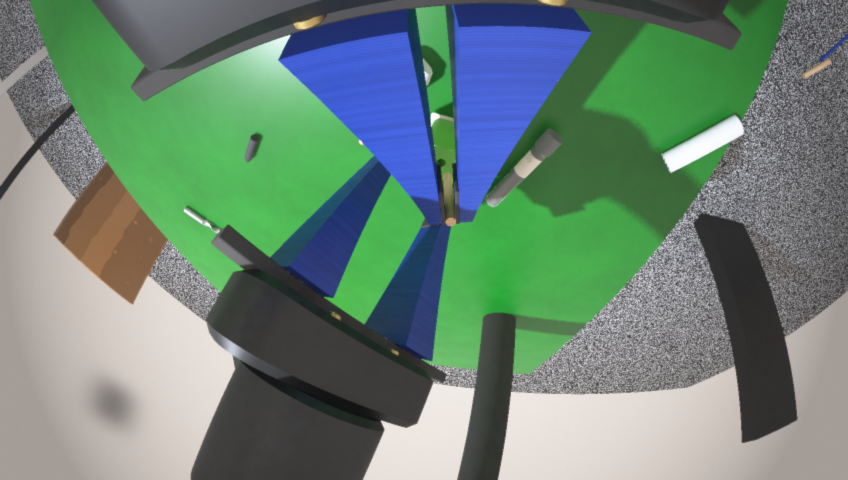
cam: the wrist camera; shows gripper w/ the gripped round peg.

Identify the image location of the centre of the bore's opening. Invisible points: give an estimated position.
(441, 163)
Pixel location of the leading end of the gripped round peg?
(447, 176)
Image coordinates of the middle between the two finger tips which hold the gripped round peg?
(450, 211)
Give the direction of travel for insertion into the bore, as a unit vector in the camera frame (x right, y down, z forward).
[0.12, -0.64, 0.75]
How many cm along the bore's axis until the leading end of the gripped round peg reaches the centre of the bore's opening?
0.74 cm
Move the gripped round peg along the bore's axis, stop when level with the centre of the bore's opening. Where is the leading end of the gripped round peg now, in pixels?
(448, 169)
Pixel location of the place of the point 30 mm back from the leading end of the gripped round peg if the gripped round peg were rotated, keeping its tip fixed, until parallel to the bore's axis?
(443, 208)
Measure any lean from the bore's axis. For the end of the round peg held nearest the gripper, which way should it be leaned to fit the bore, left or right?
left
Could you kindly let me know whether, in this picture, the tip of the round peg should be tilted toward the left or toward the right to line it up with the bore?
The tip should be tilted toward the right.
